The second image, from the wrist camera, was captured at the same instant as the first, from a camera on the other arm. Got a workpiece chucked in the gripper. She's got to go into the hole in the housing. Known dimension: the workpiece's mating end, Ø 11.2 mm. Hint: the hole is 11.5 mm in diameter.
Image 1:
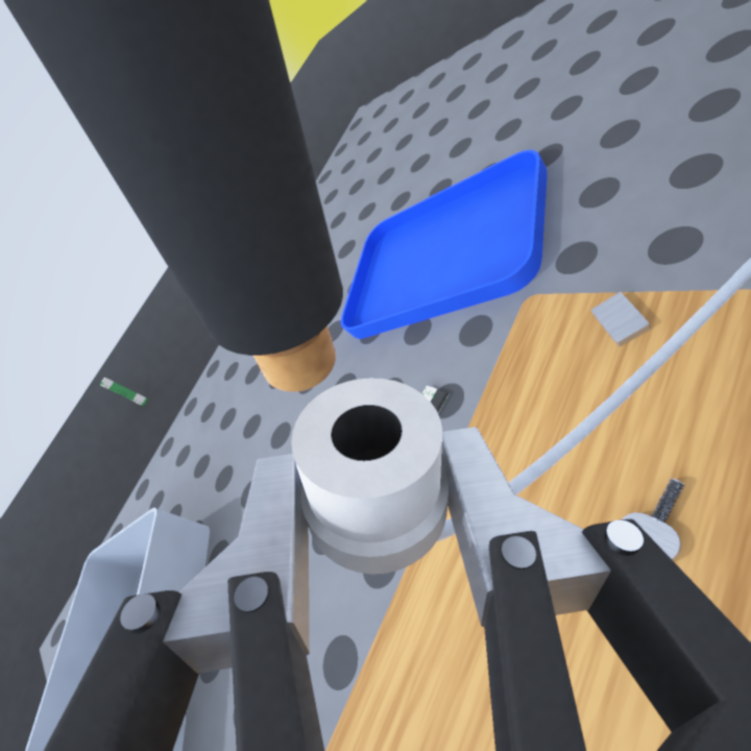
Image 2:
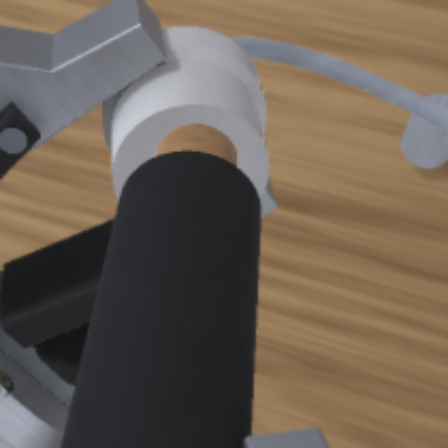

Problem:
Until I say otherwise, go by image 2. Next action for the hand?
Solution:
Tilt the workpiece's tail end 8° right, pivoting on its tip. Shift the workpiece 1.2 mm left and 10.1 mm to the far side. Then guide it straight in.
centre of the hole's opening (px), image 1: (366, 431)
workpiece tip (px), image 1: (300, 363)
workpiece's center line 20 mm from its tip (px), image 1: (254, 254)
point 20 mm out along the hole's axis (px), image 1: (352, 333)
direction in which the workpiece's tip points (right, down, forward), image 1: [0.14, 0.61, 0.78]
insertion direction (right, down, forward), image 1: [0.07, 0.71, 0.70]
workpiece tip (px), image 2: (197, 157)
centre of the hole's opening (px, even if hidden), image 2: (190, 174)
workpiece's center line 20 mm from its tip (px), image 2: (184, 248)
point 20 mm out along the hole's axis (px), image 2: (200, 256)
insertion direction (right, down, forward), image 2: [-0.02, -0.67, 0.74]
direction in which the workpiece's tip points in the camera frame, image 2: [0.13, -0.67, 0.73]
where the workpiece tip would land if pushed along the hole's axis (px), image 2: (191, 115)
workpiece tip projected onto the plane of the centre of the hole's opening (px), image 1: (313, 412)

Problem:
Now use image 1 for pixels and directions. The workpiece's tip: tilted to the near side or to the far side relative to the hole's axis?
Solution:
far side

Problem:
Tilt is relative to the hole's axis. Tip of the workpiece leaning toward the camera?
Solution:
No
